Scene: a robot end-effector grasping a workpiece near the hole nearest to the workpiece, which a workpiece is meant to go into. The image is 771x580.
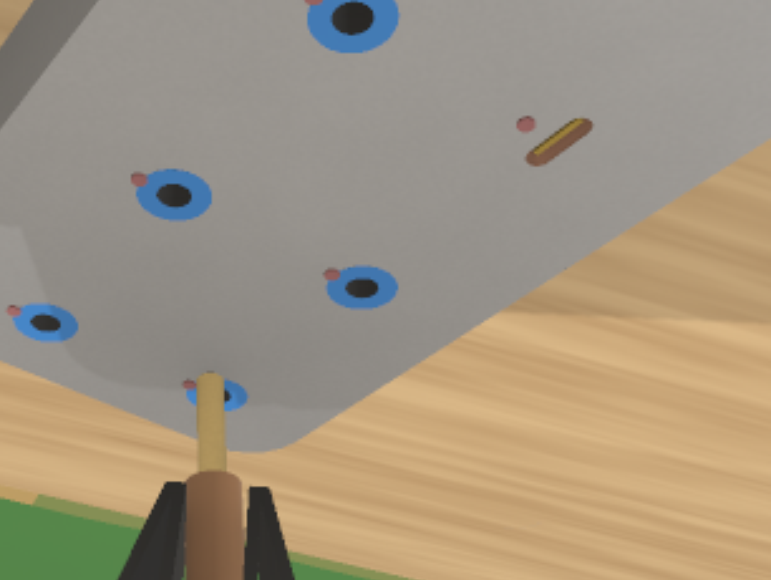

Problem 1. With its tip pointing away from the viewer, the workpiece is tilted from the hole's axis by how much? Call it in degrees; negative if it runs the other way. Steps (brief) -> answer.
Tip at (209,377)
30 mm back along its center line: (215,564)
If it were straight, that would be at (194,567)
The difference has a component of 3.6 px toward the viewer
At about 3.23 px/mm, that's 3.6 / 3.23 = 1.1 mm
Its tail end leans asin(1.1 / 30) = 2° that way, so its tip points away from the viewer
So: 2
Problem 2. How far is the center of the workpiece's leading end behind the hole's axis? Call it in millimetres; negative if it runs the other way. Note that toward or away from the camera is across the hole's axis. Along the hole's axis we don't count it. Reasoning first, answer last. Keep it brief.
Tip at (209,377), hole at (217,395)
Gap along the axis ≈ 1.4 mm
Pushed straight in, it lands at (210,369)
Its miss has a component of 24.9 px toward the viewer
Scale that way ≈ 3.71 px/mm
Offset = 24.9 / 3.71 = 6.7 mm
So: -6.7
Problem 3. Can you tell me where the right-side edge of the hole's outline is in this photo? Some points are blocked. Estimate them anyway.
(231,396)
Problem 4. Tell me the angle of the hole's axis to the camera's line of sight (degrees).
57°
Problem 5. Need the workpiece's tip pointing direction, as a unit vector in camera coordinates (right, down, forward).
[0.00, -0.82, 0.57]
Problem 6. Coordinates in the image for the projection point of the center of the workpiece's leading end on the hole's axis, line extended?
(216,402)
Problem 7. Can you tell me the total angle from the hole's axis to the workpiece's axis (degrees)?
5°
